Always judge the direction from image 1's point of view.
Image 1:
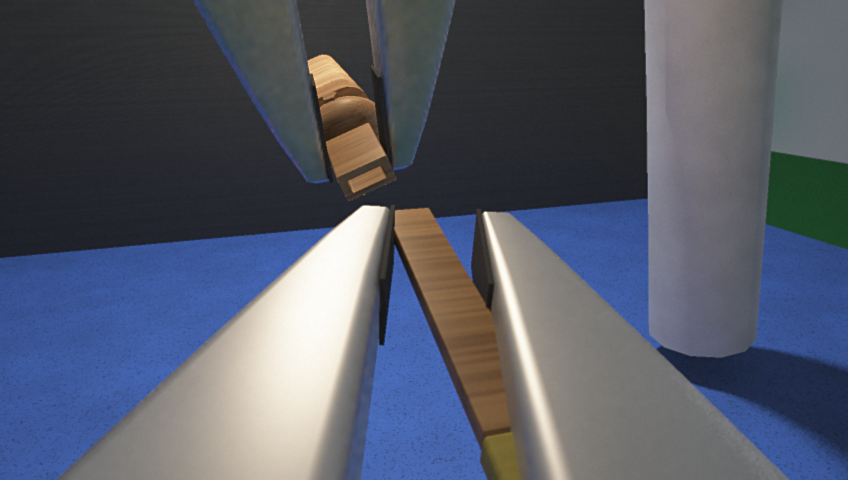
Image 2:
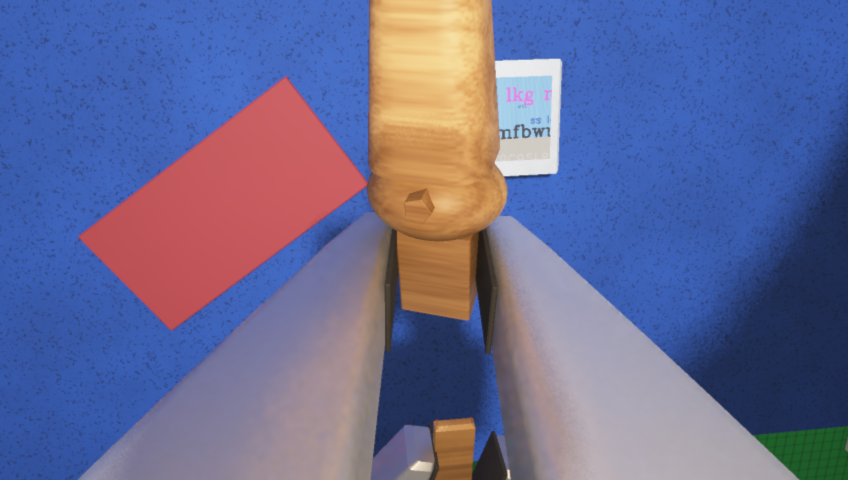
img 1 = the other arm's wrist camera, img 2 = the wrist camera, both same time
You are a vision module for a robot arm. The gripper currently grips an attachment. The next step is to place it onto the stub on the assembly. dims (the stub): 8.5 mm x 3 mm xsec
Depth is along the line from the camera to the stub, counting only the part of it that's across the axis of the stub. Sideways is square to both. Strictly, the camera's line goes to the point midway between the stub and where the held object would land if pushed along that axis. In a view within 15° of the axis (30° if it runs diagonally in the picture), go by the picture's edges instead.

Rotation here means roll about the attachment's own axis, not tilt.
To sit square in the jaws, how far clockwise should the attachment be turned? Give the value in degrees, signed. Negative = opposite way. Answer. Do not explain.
15
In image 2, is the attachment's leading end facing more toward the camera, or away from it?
Away
